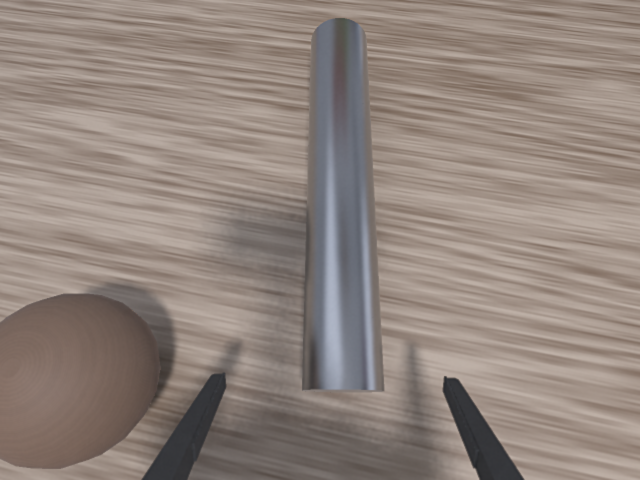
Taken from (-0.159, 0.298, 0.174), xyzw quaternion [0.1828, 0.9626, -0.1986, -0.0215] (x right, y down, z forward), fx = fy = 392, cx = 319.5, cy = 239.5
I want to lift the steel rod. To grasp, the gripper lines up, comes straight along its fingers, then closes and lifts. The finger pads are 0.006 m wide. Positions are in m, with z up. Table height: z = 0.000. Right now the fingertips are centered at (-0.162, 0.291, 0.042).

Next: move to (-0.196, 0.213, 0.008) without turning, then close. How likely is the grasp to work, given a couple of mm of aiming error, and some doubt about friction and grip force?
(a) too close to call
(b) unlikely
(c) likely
c
